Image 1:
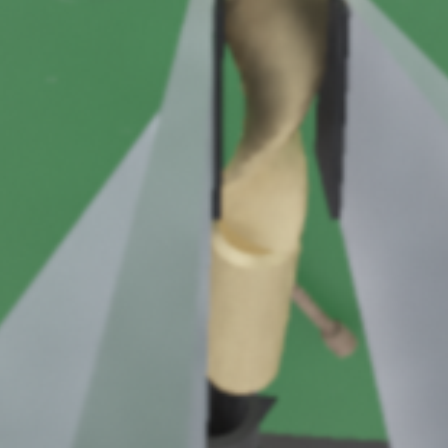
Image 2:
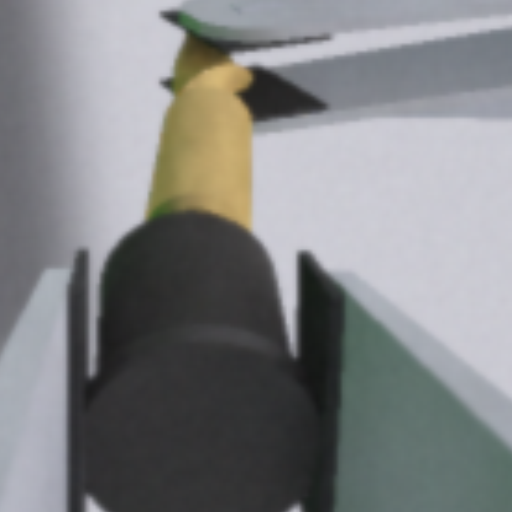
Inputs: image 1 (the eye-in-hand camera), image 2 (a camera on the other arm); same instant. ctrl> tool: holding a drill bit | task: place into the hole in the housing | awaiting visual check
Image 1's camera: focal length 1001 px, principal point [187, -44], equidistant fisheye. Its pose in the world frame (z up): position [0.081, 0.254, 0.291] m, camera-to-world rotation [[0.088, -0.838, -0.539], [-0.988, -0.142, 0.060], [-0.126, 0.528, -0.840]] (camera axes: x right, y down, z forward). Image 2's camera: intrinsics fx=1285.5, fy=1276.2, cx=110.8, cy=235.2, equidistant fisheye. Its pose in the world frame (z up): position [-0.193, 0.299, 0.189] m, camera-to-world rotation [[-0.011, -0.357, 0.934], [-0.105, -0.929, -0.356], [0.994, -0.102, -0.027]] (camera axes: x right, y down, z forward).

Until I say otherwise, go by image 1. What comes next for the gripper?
Tilt the drill bit's tail end 5° away from the camera, pivoting on its leading end. Move the drill bit 4.6 mm left and 1.5 mm away from the camera. Then push it straight in.
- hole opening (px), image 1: [212, 407]
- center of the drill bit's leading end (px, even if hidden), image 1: [240, 363]
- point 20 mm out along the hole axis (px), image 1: [213, 348]
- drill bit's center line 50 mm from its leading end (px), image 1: [260, 182]
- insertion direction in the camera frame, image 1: [0.01, 0.83, 0.56]
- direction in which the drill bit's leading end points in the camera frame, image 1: [-0.01, 0.78, 0.63]
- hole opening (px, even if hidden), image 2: [188, 290]
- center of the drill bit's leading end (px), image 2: [195, 248]
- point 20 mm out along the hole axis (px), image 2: [181, 204]
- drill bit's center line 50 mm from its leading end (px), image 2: [209, 103]
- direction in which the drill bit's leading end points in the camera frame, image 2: [-0.10, 0.42, -0.90]
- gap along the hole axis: 17.9 mm
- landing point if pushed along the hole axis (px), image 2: [202, 330]
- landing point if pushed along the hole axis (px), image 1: [237, 414]
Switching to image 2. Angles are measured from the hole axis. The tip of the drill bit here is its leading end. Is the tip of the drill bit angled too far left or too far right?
Too far left
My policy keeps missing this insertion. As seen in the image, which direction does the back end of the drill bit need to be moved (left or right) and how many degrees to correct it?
Left, 5 degrees
